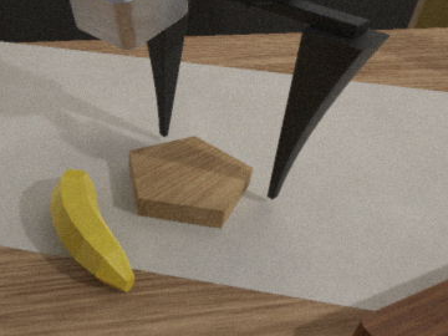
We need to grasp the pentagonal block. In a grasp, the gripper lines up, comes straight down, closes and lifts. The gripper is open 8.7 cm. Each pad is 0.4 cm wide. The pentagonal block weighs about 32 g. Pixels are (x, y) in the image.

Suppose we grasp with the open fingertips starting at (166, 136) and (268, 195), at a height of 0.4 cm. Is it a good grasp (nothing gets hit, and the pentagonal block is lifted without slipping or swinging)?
Yes
